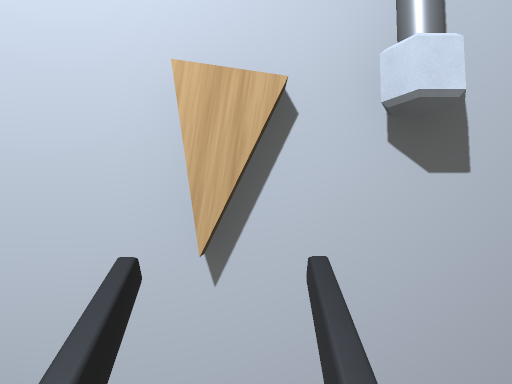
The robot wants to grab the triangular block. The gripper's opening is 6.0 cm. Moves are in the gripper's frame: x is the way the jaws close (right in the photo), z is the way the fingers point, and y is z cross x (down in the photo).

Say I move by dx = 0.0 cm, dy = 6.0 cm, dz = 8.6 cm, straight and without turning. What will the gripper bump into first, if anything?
The table

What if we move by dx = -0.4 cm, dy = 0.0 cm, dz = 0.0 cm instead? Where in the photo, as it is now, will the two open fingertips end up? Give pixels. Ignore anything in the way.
(129, 268) and (296, 267)

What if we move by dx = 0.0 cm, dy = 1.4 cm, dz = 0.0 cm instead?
(146, 296) and (304, 295)

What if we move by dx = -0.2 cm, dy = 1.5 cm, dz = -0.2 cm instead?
(139, 303) and (299, 302)
